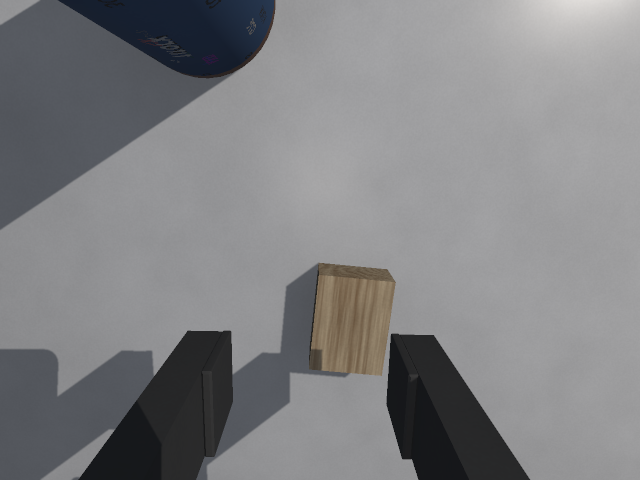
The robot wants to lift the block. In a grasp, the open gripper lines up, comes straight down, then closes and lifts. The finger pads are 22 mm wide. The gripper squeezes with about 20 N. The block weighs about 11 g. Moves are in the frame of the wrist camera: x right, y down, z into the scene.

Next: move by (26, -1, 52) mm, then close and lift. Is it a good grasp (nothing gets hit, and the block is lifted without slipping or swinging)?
No

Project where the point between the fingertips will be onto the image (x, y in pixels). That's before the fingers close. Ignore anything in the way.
(375, 324)

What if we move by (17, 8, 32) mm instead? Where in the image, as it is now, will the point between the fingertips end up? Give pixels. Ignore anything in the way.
(359, 361)

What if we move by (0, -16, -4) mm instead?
(310, 314)

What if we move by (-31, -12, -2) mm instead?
(199, 327)
